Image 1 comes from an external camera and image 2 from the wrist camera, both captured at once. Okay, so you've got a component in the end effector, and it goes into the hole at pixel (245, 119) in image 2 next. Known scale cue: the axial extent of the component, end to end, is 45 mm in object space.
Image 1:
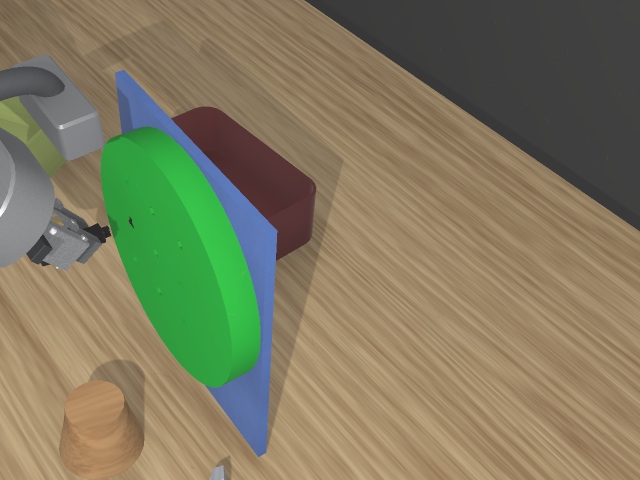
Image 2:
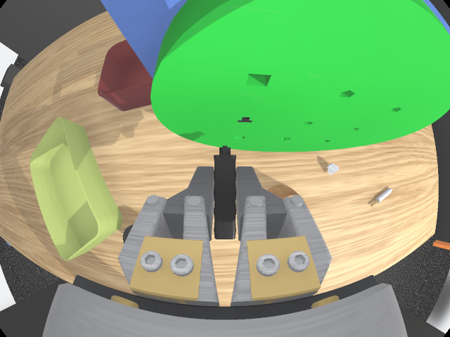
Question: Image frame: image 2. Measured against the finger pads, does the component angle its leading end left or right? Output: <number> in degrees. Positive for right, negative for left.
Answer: 0

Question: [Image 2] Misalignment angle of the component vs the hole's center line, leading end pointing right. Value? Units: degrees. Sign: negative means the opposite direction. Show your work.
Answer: Leading end at (224, 146)
30 mm back along its center line: (224, 208)
If it were straight, that would be at (224, 208)
The difference has a component of 0.0 px left
At about 2.06 px/mm, that's 0.0 / 2.06 = 0.0 mm
Its rear end leans asin(0.0 / 30) = 0° that way
Final answer: 0

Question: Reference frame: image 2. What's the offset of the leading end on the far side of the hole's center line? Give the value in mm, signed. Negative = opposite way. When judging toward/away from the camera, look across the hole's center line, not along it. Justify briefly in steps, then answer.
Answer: Image 2: leading end at (224, 146), hole at (245, 119)
Image 1: leading end at (108, 229), hole at (130, 221)
Let g be the gap along the axis, d the offset away from image 2's camera, and s the offset to the right in image 2
s ≈ -9.8 mm
In image 2 it looks 13.0 mm out along the axis: 0.94 g + 0.35 d + 0.02 s = 13.0
In image 1 it looks 0.0 mm across the axis (down is positive): 0.75 d + 0.66 s = 0.0
Solving: g = 10.8 mm, d = 8.6 mm
Final answer: +8.6
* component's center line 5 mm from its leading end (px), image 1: (101, 232)
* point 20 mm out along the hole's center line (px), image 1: (100, 233)
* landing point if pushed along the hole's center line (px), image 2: (224, 125)
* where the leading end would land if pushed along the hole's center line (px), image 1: (125, 223)
